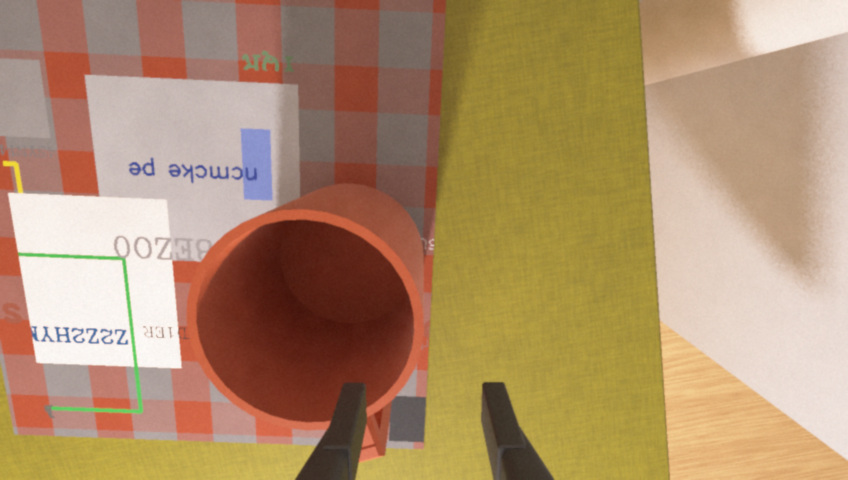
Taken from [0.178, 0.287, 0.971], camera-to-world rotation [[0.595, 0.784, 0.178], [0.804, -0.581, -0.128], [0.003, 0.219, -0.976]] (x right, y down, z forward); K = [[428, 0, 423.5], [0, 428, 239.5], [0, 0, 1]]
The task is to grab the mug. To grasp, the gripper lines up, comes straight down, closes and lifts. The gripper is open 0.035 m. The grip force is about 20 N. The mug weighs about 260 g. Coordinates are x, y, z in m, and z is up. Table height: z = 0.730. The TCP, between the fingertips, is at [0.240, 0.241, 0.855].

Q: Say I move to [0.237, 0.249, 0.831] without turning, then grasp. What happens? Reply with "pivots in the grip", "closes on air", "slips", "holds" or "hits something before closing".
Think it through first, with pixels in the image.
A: Open fingertips: [387, 344] and [485, 344]
Their height above the table: 0.101 m
Way in: clear.
Between the pads: nothing. They close 0.004 m short of it.
Answer: closes on air
